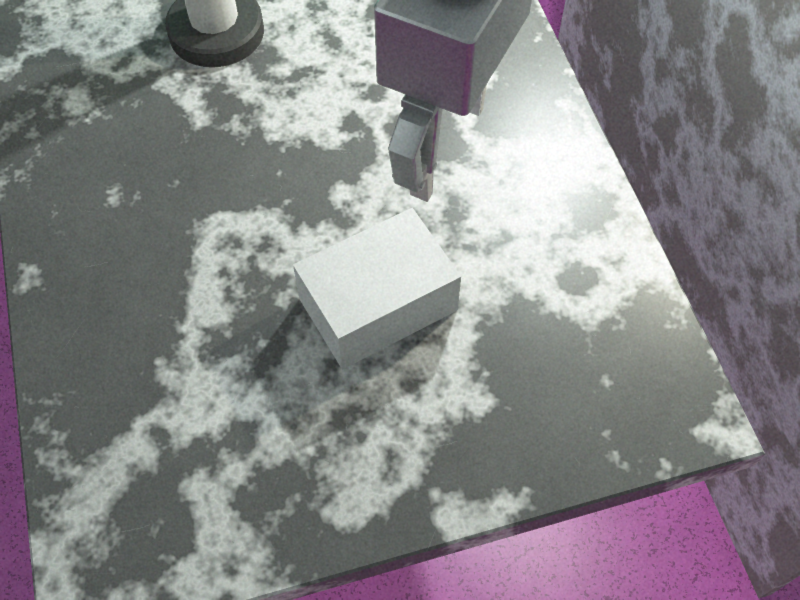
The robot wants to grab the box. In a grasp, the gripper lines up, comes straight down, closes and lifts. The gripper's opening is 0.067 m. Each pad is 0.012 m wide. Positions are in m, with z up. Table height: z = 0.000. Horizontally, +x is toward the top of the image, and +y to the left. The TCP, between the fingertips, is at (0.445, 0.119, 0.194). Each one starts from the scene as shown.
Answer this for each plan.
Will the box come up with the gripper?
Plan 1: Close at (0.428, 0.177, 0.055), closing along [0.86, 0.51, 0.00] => No.
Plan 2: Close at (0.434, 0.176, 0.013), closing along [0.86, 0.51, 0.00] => No.
